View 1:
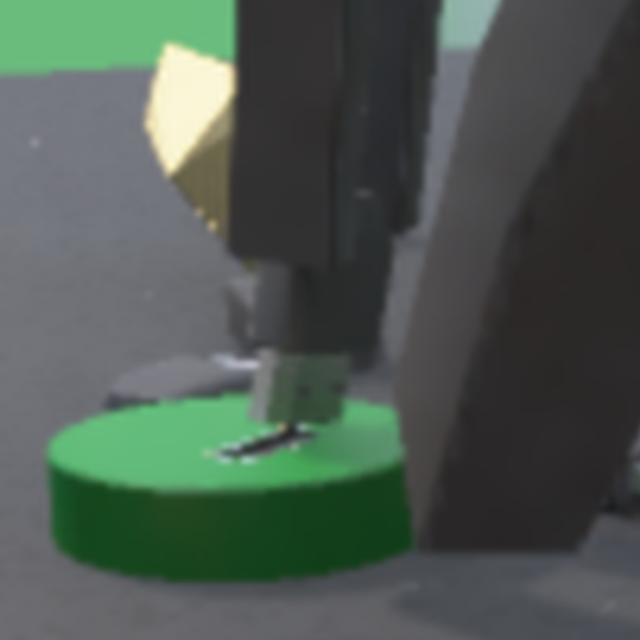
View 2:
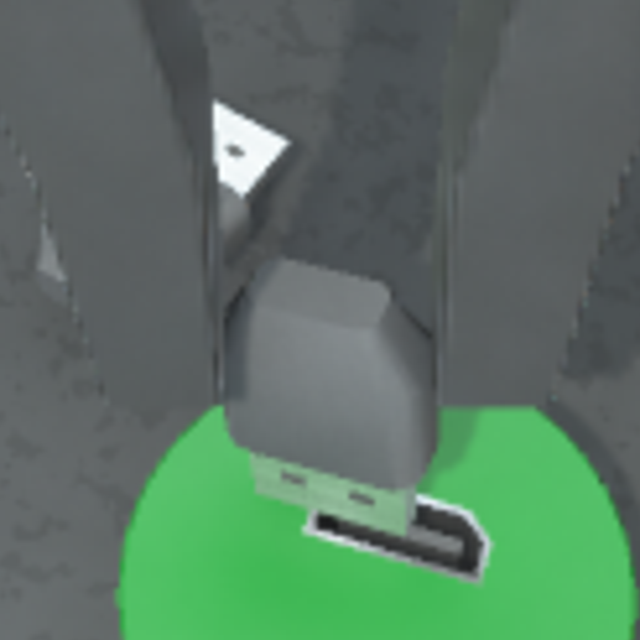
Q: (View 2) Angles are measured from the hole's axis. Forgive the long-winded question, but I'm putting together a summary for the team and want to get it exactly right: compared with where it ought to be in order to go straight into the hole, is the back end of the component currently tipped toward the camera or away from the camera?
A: Away
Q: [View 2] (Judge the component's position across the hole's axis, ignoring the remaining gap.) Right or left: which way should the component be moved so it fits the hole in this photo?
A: right
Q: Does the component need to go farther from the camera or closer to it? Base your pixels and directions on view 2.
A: Closer to the camera, by 2 mm.
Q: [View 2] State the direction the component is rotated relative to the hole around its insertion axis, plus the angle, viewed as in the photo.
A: clockwise, 4°
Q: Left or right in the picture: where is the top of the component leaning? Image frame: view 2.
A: Left
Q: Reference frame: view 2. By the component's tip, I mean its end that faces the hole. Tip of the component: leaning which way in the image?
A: Right
